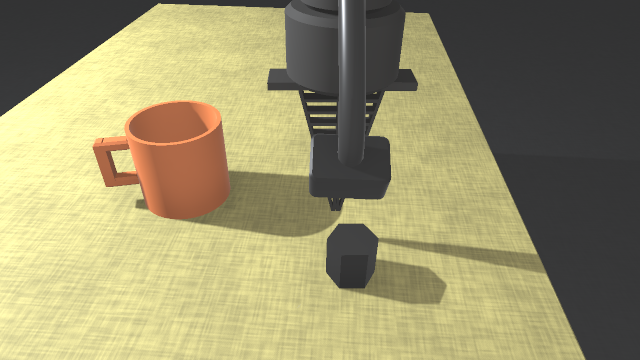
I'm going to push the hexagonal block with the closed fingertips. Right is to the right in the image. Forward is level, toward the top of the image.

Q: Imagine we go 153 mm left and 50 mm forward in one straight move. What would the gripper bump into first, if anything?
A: The mug
